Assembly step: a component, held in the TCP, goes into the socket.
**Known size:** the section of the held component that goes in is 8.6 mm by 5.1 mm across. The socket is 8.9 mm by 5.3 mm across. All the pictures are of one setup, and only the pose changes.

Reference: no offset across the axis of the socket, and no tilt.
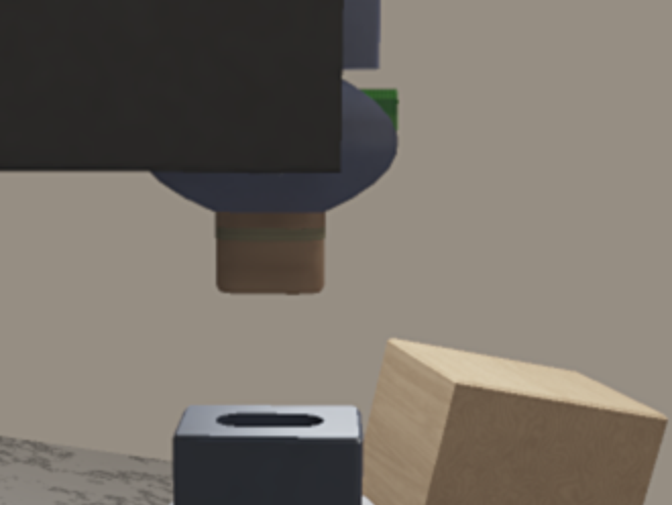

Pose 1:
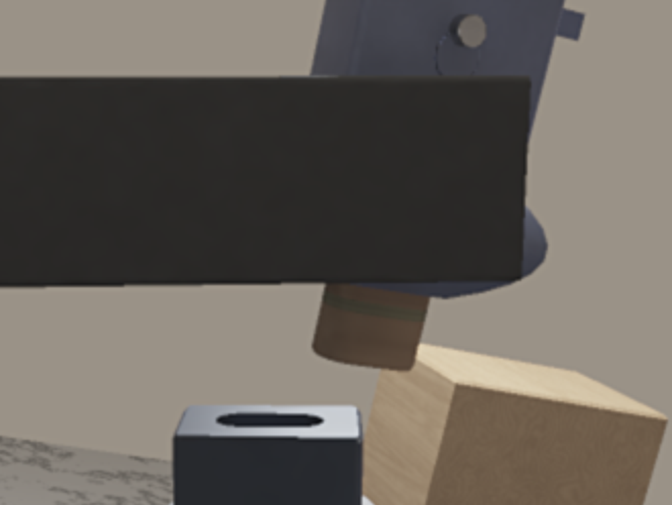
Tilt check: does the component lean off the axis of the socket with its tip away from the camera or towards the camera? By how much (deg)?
away, 0.2 degrees

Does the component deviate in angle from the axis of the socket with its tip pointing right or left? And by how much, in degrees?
left, 11.6 degrees

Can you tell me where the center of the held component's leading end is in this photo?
(362, 360)

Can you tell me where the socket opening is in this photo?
(270, 420)

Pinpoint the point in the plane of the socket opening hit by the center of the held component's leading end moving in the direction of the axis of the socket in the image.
(360, 420)

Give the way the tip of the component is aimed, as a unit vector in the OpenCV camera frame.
[-0.20, 0.94, 0.28]

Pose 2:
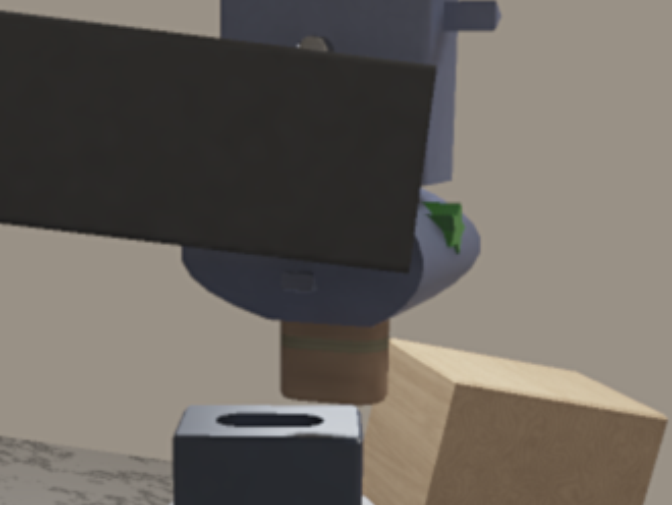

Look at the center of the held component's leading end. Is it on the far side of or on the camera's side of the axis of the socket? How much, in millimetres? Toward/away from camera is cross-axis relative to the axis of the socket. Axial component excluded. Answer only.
camera's side, 2.3 mm

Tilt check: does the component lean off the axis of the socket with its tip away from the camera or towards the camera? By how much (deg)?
0.0 degrees

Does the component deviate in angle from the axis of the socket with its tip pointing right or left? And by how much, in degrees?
0.0 degrees

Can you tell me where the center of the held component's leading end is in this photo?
(333, 397)

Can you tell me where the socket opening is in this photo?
(270, 420)

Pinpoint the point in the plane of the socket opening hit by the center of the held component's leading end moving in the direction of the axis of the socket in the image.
(332, 427)

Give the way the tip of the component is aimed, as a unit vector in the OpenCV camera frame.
[0.00, 0.96, 0.28]

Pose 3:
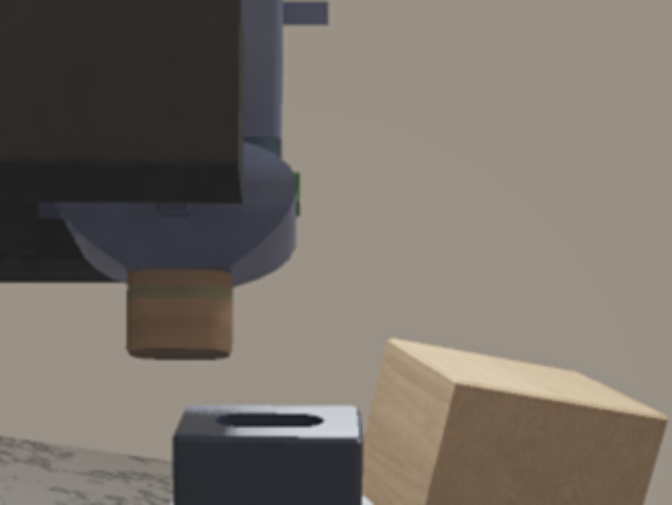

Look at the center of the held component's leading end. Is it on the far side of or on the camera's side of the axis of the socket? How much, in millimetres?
far side, 0.9 mm

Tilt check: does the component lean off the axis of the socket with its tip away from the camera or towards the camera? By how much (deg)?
towards, 21.6 degrees

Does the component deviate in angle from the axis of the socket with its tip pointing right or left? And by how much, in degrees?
left, 1.1 degrees

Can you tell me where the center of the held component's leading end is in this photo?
(179, 354)

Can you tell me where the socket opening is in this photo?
(270, 420)

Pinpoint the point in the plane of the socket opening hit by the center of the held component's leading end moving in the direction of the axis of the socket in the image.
(180, 418)

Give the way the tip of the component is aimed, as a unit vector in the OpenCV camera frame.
[-0.01, 1.00, -0.10]

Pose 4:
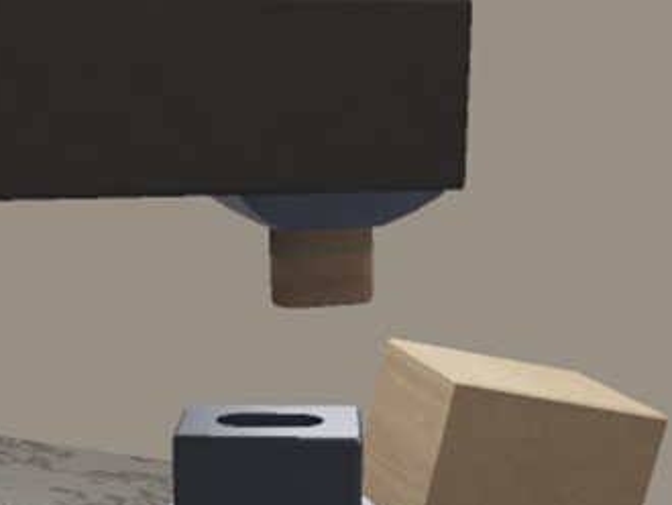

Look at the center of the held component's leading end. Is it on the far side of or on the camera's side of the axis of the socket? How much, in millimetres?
far side, 5.9 mm

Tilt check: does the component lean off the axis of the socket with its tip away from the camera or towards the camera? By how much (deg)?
0.0 degrees

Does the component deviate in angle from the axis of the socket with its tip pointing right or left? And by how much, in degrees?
right, 1.7 degrees

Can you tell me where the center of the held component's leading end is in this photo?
(322, 302)

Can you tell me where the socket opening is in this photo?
(270, 420)

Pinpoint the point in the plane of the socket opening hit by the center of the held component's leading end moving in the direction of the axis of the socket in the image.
(321, 404)

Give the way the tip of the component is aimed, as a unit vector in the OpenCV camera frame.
[0.03, 0.96, 0.27]

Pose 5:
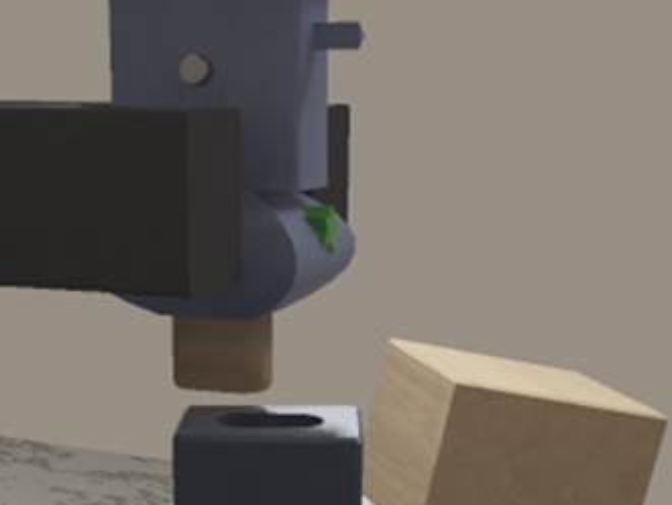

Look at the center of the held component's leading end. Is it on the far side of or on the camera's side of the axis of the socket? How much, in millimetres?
far side, 6.8 mm

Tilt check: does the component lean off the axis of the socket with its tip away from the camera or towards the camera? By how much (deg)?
towards, 0.2 degrees

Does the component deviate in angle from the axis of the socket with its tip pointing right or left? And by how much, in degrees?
right, 0.1 degrees

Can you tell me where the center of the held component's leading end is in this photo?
(222, 386)

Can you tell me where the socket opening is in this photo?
(270, 420)

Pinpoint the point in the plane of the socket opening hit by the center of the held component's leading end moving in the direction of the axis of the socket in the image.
(222, 402)

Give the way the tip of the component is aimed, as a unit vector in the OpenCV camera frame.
[0.00, 0.96, 0.27]
